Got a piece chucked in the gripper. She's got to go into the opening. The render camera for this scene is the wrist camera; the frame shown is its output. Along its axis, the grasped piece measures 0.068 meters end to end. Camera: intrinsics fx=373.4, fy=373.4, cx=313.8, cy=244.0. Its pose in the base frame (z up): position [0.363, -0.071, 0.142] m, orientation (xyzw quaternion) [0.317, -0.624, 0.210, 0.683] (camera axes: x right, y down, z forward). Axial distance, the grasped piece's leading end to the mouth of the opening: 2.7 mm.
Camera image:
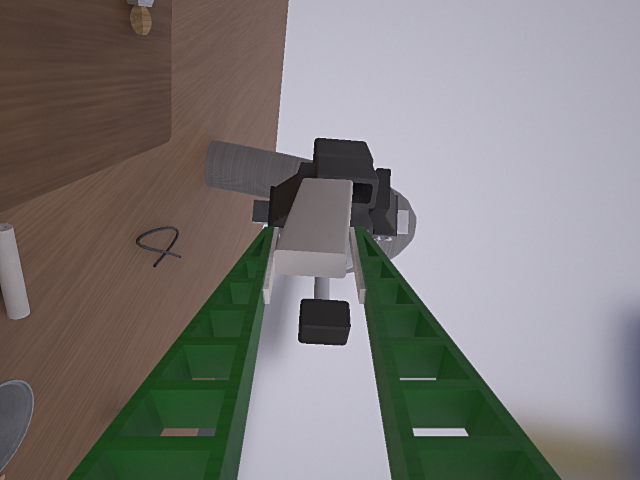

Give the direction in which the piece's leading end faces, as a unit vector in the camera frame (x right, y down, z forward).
[0.12, -0.51, 0.85]

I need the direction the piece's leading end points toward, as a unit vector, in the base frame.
[-0.25, -0.97, 0.05]

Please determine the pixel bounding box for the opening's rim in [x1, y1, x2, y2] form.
[320, 180, 373, 204]

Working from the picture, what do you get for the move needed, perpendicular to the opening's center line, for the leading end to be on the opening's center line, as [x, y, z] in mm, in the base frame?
[-1.7, -0.3, 10.4]

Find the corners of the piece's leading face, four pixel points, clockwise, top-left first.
(302, 177), (353, 180), (351, 199), (302, 196)

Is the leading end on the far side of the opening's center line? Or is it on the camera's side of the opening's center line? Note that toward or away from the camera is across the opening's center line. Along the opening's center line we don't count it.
camera's side

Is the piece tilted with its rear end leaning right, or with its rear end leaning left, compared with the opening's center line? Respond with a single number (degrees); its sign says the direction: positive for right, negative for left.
-7

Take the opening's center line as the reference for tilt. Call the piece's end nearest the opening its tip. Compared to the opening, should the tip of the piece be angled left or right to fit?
Left.

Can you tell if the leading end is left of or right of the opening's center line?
left

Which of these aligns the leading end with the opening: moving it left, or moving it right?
right

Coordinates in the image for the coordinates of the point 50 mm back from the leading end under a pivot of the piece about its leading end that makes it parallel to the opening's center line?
(331, 238)

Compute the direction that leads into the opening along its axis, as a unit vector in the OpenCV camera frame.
[0.00, -0.52, 0.86]

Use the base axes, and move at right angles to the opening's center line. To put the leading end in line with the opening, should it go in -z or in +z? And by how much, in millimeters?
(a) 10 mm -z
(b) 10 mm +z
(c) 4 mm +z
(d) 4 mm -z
b

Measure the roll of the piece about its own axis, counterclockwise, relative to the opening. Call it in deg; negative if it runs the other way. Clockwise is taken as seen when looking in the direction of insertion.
4

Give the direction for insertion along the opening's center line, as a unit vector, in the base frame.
[-0.27, -0.96, -0.07]

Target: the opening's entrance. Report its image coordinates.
(346, 192)
